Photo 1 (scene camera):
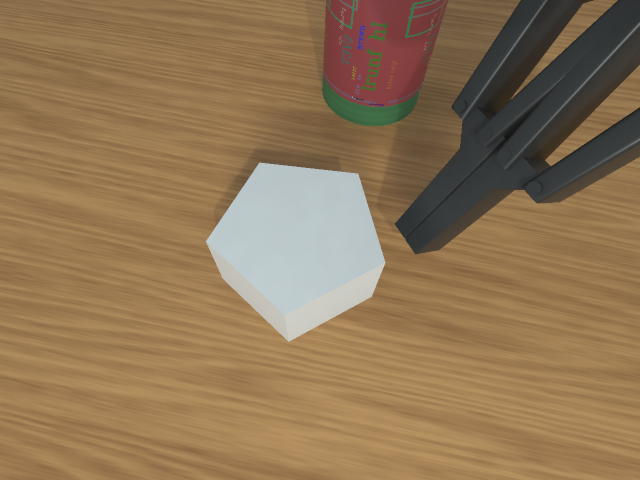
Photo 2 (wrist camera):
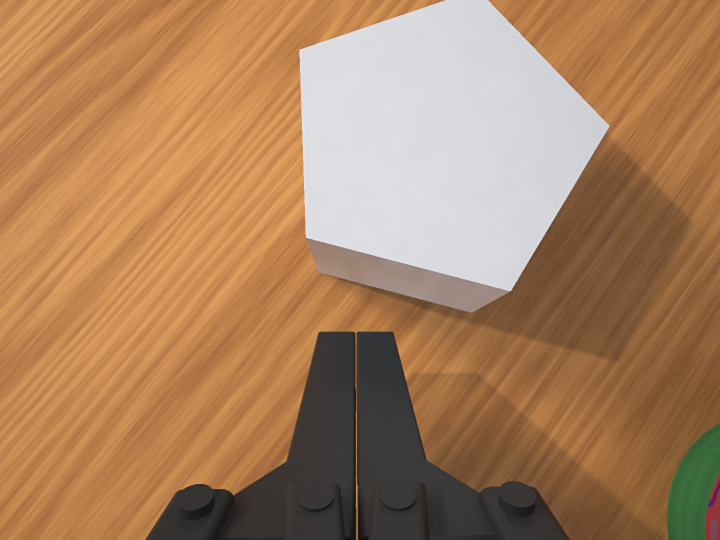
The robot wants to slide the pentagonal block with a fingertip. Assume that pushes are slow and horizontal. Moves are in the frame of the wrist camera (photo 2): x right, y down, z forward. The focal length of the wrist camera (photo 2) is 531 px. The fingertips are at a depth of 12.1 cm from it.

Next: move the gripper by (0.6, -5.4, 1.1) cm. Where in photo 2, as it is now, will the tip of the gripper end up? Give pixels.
(381, 141)

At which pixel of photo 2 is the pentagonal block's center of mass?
(429, 167)

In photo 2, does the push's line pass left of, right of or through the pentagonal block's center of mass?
Left of it

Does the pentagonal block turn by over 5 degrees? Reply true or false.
true

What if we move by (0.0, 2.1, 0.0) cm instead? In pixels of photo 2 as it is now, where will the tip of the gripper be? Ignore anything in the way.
(356, 460)

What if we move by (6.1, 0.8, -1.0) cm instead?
(649, 414)

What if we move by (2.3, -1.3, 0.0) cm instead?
(458, 310)

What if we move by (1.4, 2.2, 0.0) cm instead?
(419, 465)
